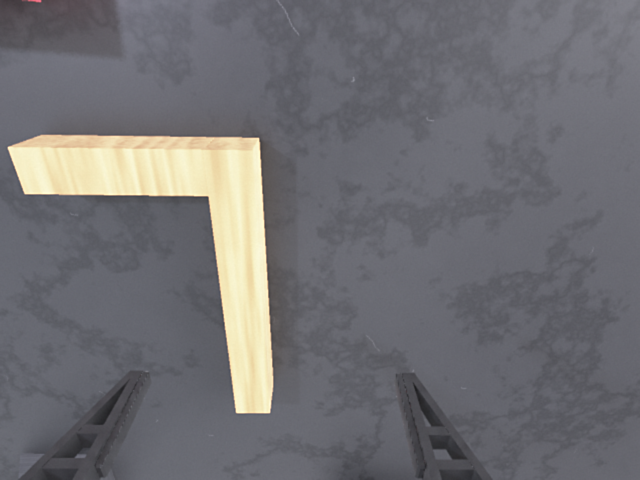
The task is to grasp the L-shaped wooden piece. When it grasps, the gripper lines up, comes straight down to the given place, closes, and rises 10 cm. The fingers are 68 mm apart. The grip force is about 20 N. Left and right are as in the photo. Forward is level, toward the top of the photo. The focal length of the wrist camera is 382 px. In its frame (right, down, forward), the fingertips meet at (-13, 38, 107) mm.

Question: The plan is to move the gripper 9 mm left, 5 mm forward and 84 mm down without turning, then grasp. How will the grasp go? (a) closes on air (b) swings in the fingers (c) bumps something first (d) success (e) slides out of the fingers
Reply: d
